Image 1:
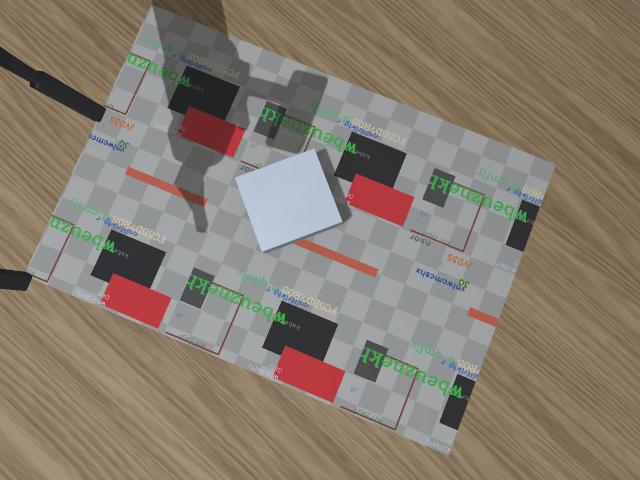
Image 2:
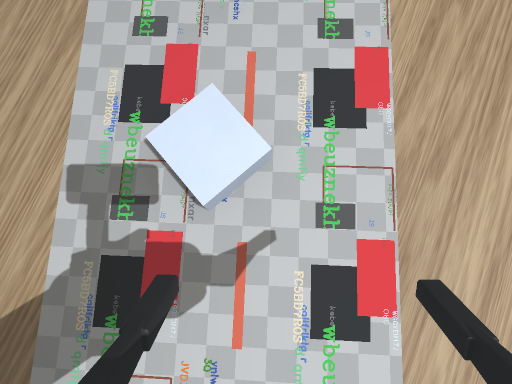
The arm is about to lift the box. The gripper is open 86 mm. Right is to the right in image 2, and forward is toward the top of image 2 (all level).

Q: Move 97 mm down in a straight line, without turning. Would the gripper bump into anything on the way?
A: No.
